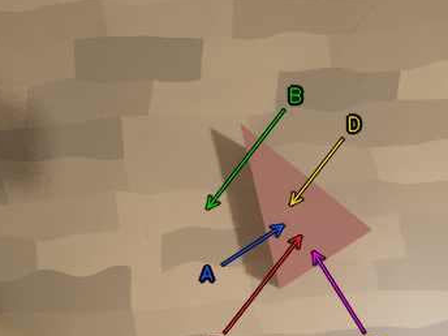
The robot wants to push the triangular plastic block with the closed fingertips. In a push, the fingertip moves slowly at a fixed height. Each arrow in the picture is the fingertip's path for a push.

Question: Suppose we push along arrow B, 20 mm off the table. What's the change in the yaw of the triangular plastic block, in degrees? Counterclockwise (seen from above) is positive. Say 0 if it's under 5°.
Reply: 58
